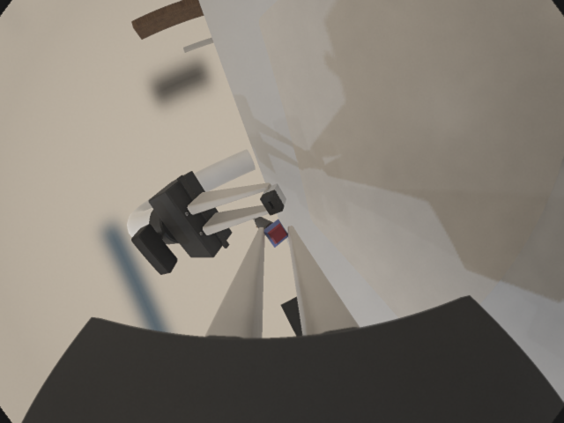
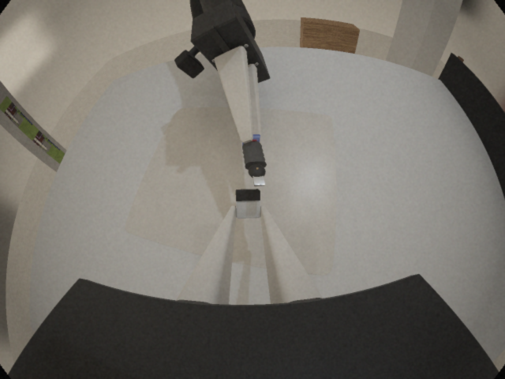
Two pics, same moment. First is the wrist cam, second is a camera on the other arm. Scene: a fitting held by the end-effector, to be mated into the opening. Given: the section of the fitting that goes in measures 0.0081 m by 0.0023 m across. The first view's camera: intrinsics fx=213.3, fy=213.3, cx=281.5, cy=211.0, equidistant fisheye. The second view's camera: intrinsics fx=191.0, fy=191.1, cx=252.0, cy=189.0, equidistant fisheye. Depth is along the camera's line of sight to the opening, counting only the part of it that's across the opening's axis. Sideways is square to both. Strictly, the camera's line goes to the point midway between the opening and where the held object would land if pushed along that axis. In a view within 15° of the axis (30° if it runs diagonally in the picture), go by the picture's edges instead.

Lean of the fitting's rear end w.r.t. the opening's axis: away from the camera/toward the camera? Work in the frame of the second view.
away
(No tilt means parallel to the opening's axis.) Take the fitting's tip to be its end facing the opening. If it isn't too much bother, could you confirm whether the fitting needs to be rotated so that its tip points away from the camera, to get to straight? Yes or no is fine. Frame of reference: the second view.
Yes
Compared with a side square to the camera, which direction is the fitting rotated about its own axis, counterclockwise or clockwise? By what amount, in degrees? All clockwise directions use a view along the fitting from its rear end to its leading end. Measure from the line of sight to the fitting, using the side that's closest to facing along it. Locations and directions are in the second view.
Unclear from this view: probably between 1 degree counterclockwise and 45 degrees counterclockwise. I'd look again from closer, or from another side.
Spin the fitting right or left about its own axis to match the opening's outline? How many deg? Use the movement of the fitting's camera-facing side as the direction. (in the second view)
Can't tell exactly from this view: probably between 10 degrees left and 20 degrees right. A closer look or another angle would help.
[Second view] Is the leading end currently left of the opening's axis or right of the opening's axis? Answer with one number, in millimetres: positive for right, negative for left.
9.8
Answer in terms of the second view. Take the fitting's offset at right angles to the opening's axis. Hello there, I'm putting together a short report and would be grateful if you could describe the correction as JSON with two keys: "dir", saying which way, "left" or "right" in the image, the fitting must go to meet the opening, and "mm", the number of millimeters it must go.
{"dir": "left", "mm": 9.8}
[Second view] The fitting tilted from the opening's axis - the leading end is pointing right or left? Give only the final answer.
right
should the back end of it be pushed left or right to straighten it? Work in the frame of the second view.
right
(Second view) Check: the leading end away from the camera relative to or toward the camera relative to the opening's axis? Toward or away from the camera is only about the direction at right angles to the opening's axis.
toward
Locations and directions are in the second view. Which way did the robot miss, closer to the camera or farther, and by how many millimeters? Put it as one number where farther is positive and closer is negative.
-21.1 mm
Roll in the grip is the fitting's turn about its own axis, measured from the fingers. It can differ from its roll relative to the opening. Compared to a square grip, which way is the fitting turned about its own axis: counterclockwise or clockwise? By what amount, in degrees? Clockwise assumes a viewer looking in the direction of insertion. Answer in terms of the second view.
Can't tell exactly from this view: probably between 25 degrees counterclockwise and 56 degrees counterclockwise. I'd look again from closer, or from another side.
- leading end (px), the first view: (255, 221)
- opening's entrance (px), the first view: (271, 205)
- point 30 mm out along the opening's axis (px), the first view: (264, 223)
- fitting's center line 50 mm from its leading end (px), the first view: (275, 233)
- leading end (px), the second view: (259, 185)
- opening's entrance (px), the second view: (247, 189)
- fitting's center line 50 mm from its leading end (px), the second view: (251, 143)
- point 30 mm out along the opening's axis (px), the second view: (246, 155)
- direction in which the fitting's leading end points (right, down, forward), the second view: [0.13, 0.80, -0.58]
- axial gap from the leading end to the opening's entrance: 5.1 mm
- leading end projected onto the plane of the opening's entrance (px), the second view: (259, 192)
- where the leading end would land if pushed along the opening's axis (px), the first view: (256, 218)
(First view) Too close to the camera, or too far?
Too far.
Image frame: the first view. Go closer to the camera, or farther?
Closer.
